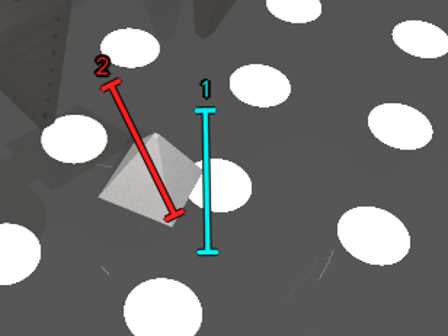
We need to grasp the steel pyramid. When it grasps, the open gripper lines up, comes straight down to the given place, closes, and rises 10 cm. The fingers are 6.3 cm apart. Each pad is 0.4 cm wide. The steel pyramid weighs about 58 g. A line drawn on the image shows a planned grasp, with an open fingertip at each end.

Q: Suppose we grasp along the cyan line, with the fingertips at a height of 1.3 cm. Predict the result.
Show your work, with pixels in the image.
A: Open fingertips: (207, 252) and (205, 110)
Way in: clear.
Between the pads: nothing. They close 0.6 cm to the side of it.
Answer: The fingers miss it, and close on air.
